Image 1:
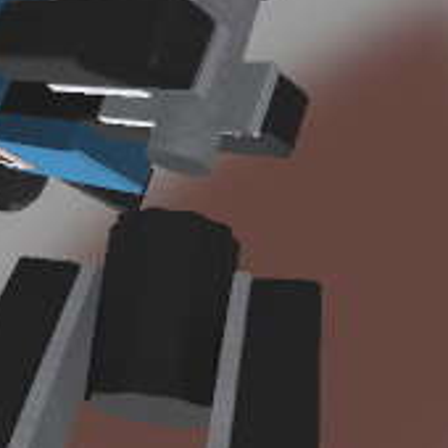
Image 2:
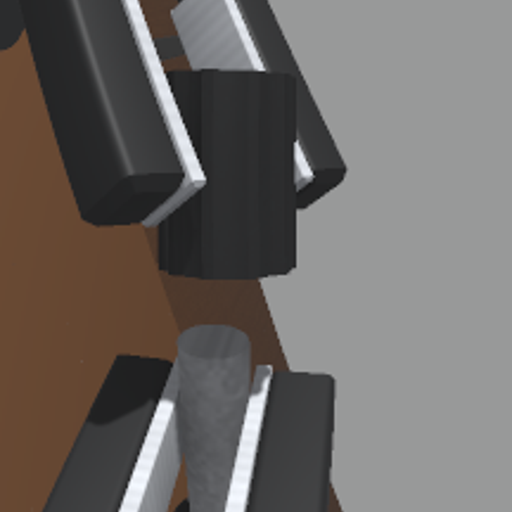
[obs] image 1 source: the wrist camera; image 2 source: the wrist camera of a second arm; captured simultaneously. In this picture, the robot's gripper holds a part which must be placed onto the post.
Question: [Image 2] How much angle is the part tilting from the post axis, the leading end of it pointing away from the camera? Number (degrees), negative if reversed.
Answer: -15
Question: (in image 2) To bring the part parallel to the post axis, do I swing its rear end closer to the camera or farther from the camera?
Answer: Closer
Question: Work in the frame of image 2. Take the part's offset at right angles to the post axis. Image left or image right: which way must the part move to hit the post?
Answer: Image left
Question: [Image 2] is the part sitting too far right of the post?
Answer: yes
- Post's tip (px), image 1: (177, 164)
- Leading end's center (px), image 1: (175, 236)
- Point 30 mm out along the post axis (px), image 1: (116, 387)
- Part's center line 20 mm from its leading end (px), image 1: (157, 387)
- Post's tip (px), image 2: (213, 341)
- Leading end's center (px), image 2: (227, 268)
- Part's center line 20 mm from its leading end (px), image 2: (226, 101)
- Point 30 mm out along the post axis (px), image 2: (212, 100)
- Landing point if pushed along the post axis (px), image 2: (228, 336)
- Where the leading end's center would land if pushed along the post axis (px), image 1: (193, 169)
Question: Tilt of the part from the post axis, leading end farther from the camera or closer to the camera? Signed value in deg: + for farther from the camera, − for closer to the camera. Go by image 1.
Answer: 13
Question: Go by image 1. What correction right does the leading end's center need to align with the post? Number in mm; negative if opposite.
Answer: -2.2
